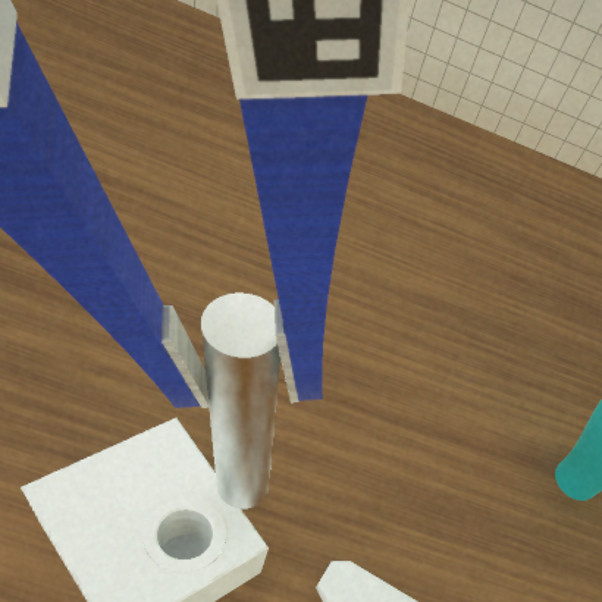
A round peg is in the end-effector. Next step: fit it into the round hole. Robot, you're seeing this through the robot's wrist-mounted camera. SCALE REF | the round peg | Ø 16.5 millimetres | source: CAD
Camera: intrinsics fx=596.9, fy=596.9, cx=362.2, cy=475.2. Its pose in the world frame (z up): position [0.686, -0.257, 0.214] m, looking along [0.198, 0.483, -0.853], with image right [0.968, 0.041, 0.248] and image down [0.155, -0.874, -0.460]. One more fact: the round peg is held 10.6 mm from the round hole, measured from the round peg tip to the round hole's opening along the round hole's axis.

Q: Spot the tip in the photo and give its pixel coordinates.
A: [243, 485]
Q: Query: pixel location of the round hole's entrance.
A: [185, 533]
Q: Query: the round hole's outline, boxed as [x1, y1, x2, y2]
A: [157, 509, 212, 558]
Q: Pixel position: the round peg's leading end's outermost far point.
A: [244, 462]
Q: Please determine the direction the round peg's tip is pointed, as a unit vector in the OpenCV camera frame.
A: [-0.18, 0.43, 0.89]
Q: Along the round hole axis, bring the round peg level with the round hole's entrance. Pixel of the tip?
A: [240, 499]
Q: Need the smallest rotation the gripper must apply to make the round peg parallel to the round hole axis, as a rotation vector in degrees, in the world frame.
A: [-3, 4, 0]
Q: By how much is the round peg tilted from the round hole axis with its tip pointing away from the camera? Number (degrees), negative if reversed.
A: +2
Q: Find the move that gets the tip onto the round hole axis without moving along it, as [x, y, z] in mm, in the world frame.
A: [-15.6, -14.9, 0.0]
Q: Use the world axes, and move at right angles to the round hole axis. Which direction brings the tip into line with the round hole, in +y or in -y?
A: -y
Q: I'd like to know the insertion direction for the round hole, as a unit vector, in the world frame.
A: [0.00, 0.00, -1.00]
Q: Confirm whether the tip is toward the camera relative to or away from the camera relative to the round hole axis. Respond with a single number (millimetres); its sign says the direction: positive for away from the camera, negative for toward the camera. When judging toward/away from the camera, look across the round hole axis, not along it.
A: +13.6
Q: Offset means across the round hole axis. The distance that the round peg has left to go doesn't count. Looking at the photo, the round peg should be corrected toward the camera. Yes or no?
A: Yes
